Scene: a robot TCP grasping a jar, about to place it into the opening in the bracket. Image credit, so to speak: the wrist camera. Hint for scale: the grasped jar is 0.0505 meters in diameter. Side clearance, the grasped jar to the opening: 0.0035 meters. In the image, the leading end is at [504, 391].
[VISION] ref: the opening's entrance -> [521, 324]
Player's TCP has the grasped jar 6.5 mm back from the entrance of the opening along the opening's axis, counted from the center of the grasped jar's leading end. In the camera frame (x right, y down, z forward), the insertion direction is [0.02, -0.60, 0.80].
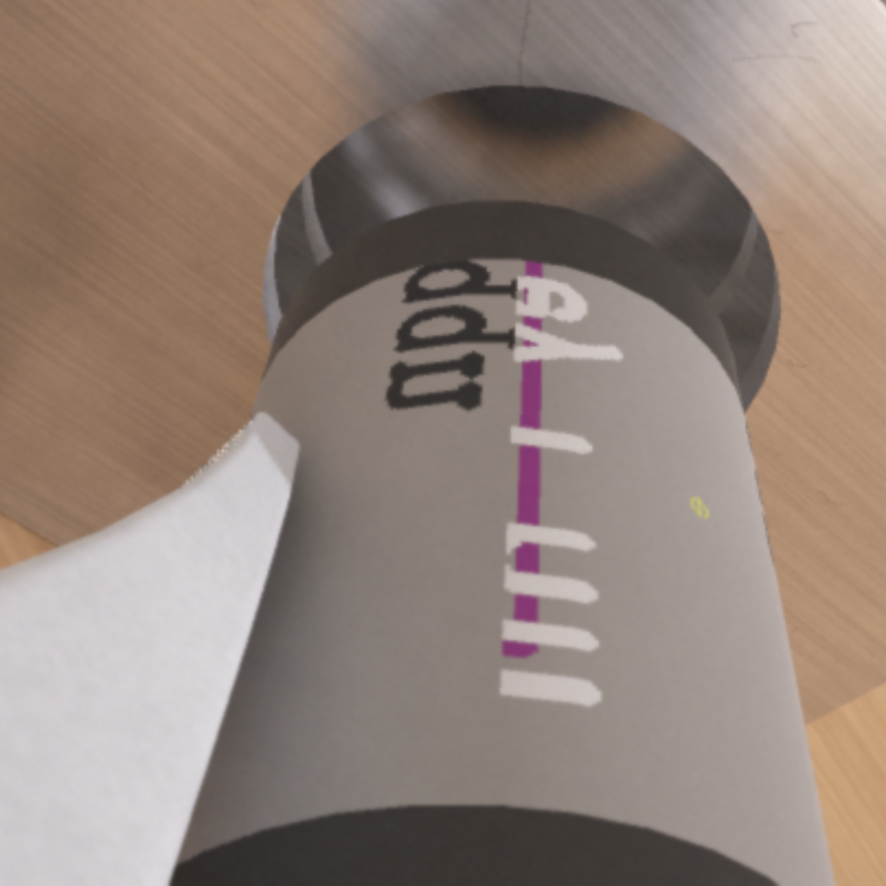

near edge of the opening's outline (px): [543, 87]
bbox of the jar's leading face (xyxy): [290, 209, 715, 540]
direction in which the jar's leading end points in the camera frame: [-0.01, -0.60, 0.80]
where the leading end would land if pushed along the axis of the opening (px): [507, 356]
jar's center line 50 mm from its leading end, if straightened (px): [465, 791]

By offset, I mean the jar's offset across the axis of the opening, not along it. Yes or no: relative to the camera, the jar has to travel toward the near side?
Yes

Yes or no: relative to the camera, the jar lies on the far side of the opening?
Yes

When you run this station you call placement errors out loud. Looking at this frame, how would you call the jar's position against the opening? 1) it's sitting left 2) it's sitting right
1

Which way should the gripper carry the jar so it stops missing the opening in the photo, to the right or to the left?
It should carry it to the right.

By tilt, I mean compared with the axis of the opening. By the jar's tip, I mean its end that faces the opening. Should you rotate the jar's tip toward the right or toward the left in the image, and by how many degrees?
Toward the right, 1.6°

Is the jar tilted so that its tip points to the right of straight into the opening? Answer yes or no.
no
